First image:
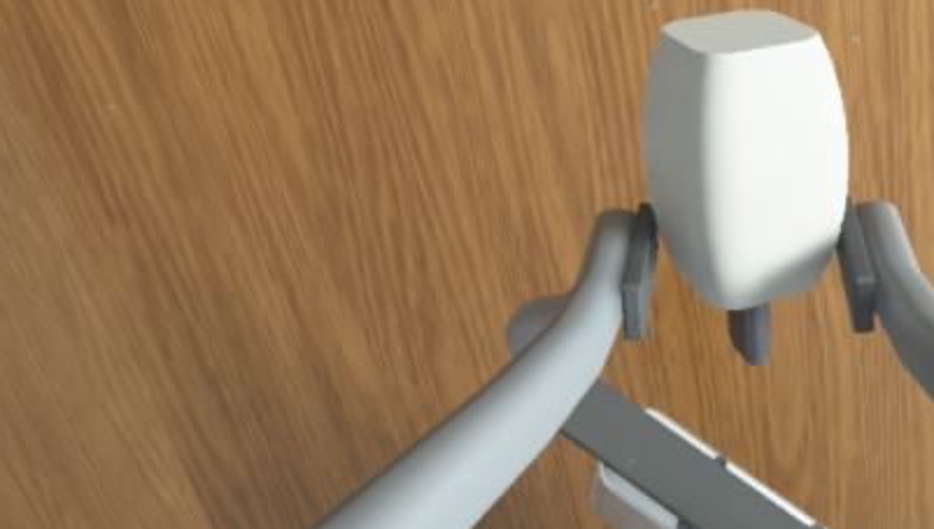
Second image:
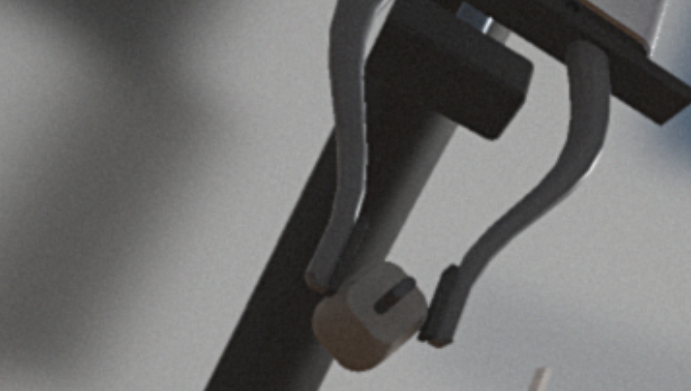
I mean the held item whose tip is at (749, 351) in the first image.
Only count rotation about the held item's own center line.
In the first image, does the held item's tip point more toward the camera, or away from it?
Away

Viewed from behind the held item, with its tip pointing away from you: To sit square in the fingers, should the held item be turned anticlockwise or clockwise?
Clockwise

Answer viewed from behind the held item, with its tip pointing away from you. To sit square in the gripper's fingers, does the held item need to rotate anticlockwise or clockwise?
Clockwise
